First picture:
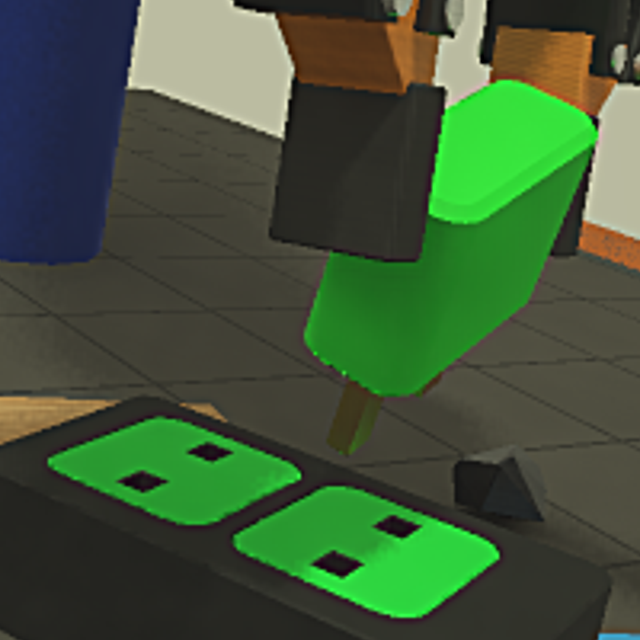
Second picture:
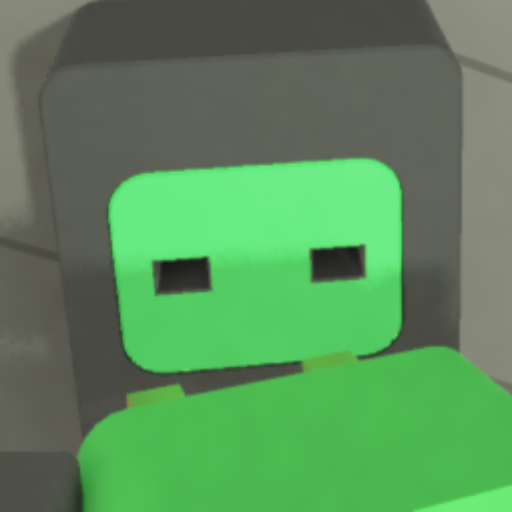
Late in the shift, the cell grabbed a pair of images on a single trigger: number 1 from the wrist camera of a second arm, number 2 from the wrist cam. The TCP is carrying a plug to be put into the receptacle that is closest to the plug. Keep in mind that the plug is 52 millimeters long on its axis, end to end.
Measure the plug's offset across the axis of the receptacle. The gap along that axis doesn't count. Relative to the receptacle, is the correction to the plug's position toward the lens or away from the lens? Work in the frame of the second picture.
Toward the lens
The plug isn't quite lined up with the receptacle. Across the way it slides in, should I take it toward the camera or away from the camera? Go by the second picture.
toward
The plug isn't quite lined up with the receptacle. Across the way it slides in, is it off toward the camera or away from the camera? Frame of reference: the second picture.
away
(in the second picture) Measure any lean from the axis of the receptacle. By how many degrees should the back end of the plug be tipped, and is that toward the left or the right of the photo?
15°, toward the left.
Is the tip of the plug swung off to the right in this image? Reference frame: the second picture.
No.
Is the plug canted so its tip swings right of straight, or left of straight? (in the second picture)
Left
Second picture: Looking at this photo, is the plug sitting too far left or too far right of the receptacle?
It's sitting too far left.
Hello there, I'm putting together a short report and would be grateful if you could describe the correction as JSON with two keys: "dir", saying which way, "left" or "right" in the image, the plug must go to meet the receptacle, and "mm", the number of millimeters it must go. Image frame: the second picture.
{"dir": "right", "mm": 2.8}
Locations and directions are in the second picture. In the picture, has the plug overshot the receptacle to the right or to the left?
It has overshot to the left.
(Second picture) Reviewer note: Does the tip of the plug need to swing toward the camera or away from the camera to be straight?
The tip needs to swing 14° toward the camera.
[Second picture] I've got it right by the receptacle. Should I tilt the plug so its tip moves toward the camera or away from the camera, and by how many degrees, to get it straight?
Tip toward the camera, 14°
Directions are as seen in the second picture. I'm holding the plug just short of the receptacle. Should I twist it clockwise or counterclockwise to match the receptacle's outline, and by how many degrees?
Counterclockwise, 2 degrees.
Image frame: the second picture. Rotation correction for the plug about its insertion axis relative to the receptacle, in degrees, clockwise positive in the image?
-2
